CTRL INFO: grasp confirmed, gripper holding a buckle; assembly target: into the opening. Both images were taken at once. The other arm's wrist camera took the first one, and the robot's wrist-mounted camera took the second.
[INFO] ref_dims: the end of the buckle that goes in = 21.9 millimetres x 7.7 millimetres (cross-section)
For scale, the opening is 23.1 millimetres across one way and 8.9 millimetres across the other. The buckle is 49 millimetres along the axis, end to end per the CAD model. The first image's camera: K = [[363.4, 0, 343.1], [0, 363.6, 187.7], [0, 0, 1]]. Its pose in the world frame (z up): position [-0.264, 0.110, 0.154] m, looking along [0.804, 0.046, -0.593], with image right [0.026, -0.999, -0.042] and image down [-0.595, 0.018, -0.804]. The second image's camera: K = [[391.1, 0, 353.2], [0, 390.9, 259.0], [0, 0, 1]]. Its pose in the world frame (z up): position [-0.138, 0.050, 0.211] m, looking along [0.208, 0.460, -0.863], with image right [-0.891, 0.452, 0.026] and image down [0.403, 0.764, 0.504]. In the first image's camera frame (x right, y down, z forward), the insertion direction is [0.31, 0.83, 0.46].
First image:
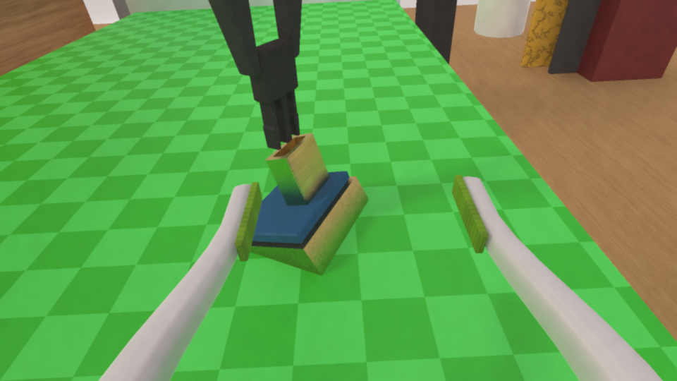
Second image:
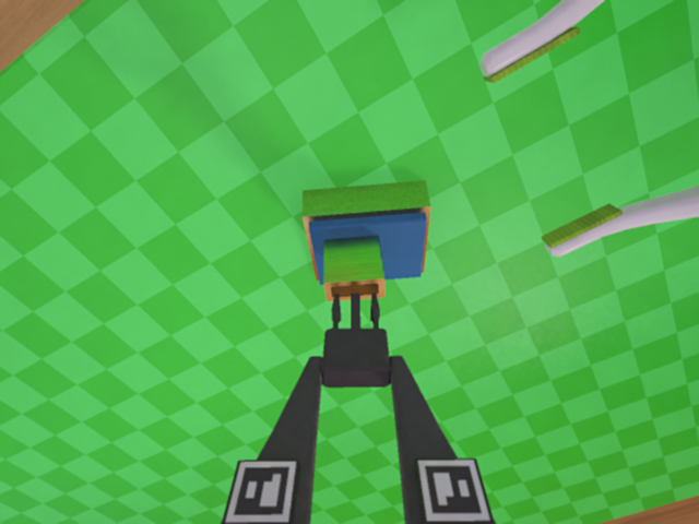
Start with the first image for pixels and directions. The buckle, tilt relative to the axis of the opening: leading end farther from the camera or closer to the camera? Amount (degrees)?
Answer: farther, 10 degrees
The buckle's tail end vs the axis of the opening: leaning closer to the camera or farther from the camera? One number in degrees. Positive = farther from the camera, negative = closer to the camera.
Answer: -10
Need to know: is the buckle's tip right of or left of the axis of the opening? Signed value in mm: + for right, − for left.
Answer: -1.6
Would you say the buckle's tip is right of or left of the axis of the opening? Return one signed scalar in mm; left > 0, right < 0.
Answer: 1.6
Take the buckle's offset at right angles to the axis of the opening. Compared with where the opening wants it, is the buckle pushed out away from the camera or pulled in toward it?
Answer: Pushed out
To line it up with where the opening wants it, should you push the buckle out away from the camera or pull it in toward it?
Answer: Pull in
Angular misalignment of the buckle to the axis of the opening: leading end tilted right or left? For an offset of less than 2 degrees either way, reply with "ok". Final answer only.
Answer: left
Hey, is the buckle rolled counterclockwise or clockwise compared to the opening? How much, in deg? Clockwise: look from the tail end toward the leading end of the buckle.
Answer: clockwise, 3 degrees
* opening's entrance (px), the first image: (289, 146)
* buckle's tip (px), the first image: (284, 140)
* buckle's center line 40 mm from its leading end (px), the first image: (272, 65)
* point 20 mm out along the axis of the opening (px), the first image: (275, 111)
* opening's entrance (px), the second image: (354, 290)
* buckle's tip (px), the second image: (355, 299)
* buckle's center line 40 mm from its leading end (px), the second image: (356, 360)
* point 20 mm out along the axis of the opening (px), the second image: (357, 326)
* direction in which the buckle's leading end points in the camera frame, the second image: [0.00, -0.52, 0.86]
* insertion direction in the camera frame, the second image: [-0.05, -0.74, 0.67]
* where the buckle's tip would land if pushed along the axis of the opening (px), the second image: (355, 293)
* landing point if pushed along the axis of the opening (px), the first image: (286, 146)
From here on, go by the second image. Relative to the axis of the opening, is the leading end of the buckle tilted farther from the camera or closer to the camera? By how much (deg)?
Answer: farther, 17 degrees
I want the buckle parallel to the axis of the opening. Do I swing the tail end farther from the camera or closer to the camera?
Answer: farther
